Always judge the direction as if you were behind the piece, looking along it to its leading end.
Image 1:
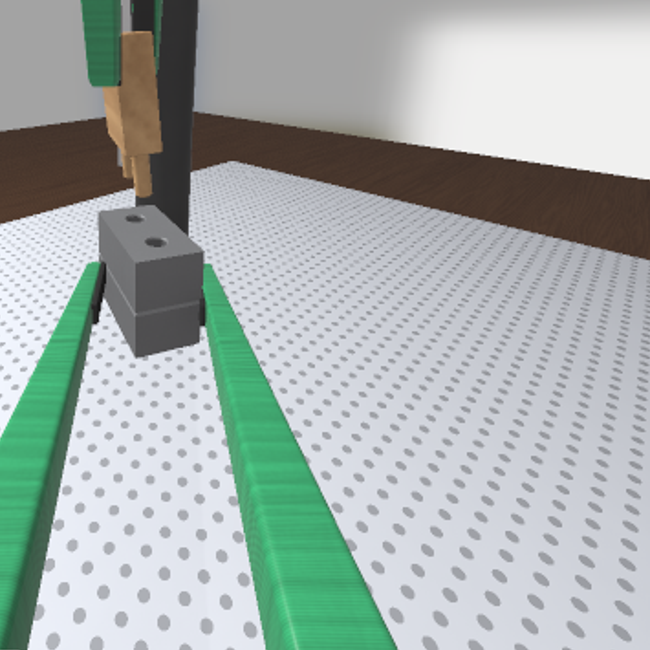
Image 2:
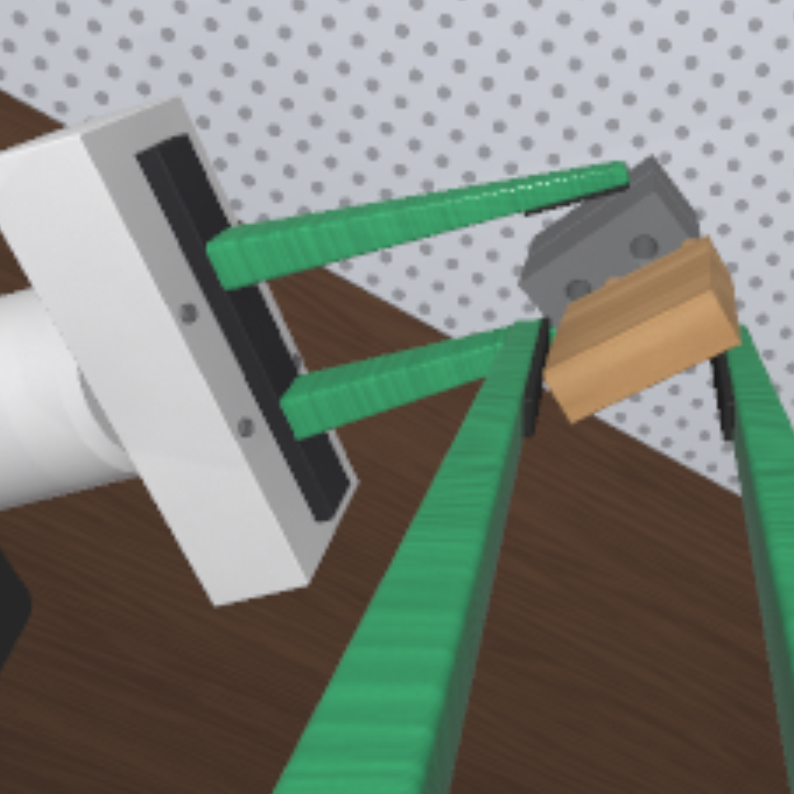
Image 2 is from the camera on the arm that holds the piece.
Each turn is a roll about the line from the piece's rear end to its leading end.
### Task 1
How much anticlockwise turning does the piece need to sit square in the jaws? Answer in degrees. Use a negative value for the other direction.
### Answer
-30
